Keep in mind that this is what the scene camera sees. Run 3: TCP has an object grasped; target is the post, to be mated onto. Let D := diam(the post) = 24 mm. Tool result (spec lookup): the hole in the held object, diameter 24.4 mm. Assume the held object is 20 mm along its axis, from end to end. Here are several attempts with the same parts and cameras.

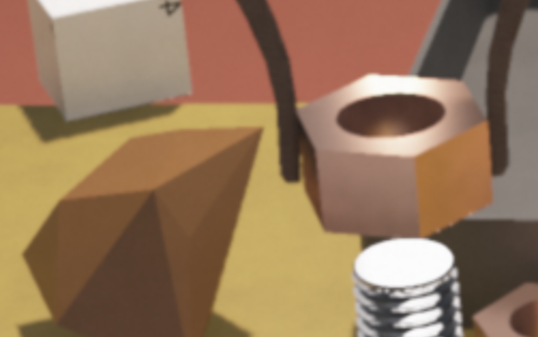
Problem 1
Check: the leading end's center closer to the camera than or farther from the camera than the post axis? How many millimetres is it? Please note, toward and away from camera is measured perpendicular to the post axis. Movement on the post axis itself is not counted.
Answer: 0.0 mm
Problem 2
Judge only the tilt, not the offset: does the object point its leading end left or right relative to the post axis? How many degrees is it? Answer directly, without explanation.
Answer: 0°
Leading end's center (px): [397, 197]

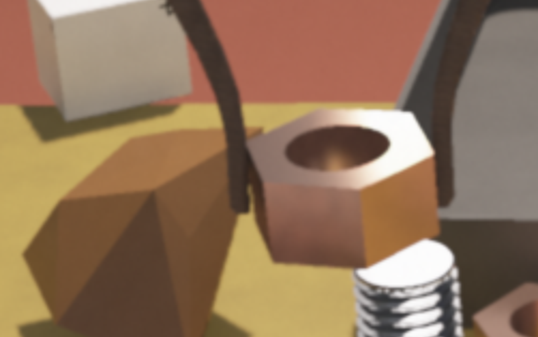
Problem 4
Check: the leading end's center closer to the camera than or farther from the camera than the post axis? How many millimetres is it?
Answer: 7.0 mm farther
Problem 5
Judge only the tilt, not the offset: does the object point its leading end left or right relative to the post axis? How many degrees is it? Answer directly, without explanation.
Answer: 0°
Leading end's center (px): [346, 228]

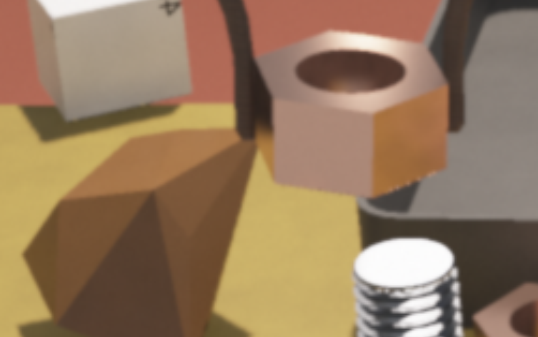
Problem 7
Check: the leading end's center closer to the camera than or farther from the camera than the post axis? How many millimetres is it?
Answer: 2.5 mm closer
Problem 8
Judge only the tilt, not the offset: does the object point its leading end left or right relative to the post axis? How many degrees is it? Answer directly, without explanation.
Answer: 5° left
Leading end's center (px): [350, 155]
